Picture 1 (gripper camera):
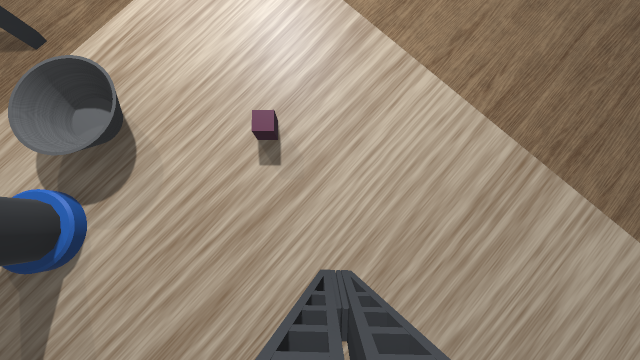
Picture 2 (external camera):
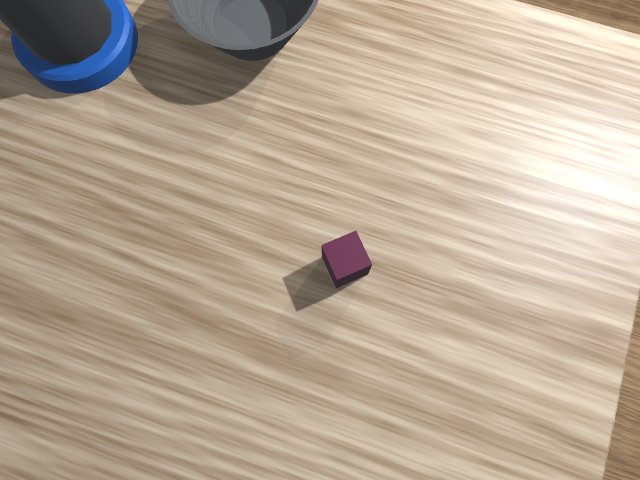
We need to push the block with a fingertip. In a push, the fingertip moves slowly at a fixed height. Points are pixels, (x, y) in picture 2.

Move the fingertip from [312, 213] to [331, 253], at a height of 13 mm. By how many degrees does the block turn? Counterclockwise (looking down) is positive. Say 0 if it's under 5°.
23
